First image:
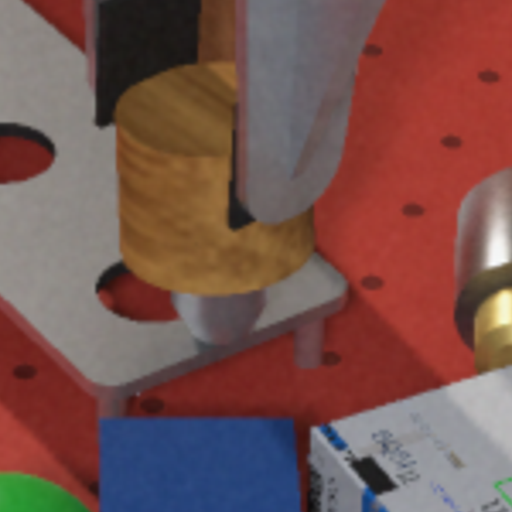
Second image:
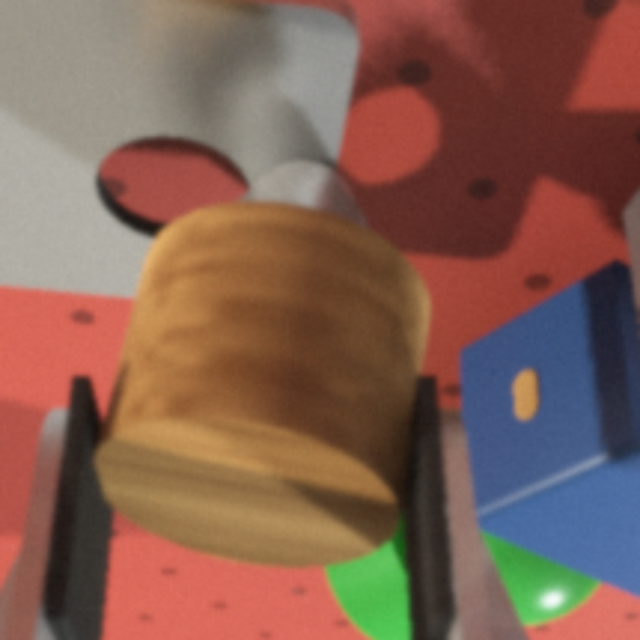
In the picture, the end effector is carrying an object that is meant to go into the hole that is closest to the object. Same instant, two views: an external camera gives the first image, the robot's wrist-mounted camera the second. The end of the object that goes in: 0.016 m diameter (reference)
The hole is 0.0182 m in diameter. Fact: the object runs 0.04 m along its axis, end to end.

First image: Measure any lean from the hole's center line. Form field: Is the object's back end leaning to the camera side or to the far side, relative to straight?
The back end leans 5° to the far side.

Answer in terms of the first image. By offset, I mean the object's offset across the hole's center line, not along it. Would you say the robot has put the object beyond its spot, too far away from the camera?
No

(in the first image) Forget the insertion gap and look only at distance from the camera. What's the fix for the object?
Move it away from the camera.

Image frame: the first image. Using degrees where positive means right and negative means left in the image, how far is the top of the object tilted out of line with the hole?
-4°

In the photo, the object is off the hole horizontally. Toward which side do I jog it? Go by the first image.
The left side

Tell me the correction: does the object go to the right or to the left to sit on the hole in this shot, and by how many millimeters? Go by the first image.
To the left, 12 millimeters

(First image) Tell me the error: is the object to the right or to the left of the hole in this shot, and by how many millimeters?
To the right, 12 millimeters
